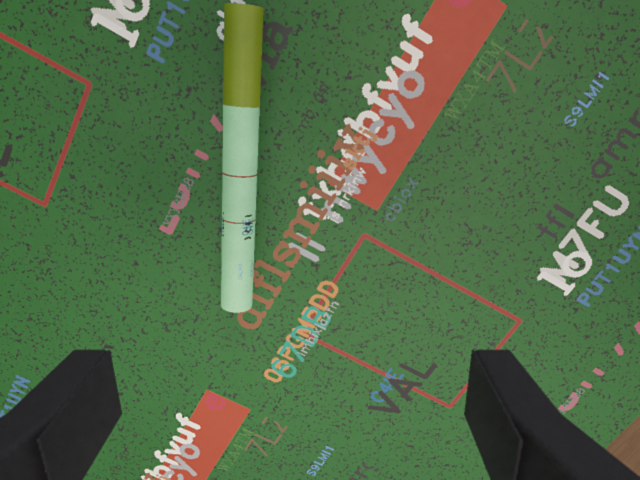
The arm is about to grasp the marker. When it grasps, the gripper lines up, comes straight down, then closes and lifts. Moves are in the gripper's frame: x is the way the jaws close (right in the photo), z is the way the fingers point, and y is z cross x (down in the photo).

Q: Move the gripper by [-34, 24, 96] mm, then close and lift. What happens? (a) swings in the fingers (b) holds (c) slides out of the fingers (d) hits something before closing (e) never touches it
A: e

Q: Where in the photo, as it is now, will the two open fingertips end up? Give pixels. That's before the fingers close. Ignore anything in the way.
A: [139, 300] and [335, 299]

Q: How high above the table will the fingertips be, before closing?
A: 20 mm
